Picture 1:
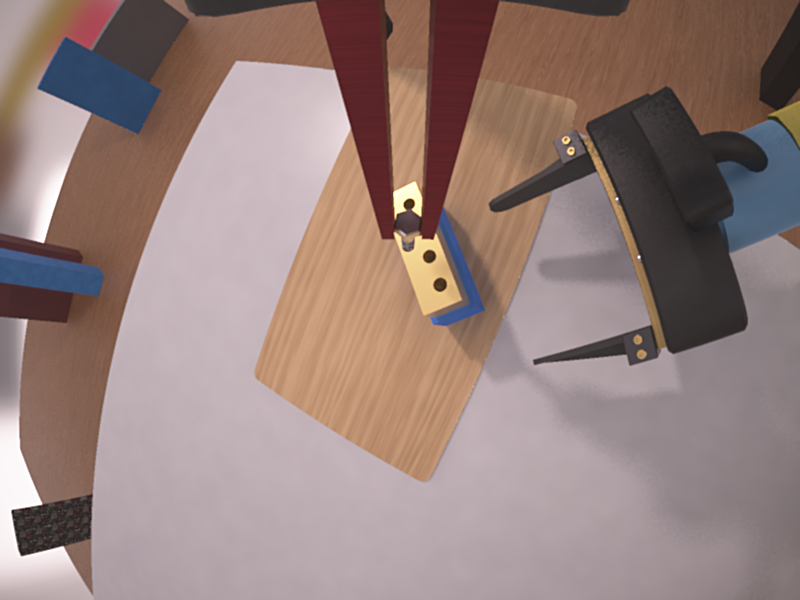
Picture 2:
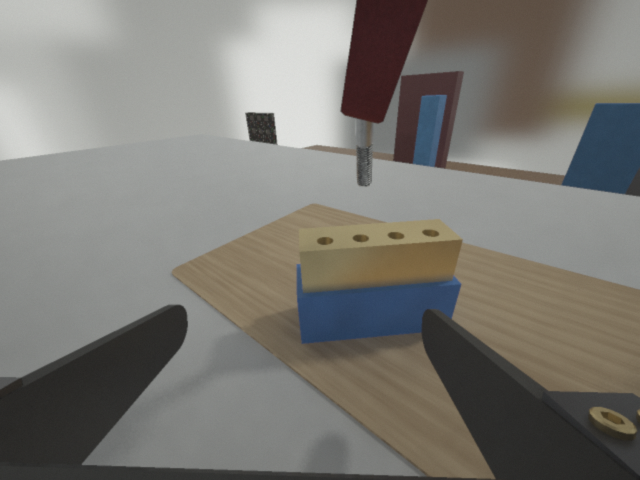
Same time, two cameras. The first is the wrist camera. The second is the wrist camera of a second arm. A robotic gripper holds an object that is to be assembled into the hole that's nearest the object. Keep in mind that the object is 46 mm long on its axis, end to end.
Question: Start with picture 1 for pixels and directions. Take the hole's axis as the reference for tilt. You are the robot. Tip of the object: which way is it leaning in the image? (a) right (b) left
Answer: b
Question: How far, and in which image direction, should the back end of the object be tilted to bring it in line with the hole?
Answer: 20° to the left
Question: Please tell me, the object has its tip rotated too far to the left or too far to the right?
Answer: Too far to the left.
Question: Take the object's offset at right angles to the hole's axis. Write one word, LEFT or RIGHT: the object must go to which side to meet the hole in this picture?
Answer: RIGHT
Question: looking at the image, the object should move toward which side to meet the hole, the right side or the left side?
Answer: the right side
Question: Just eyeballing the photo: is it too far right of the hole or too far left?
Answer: It's too far left.
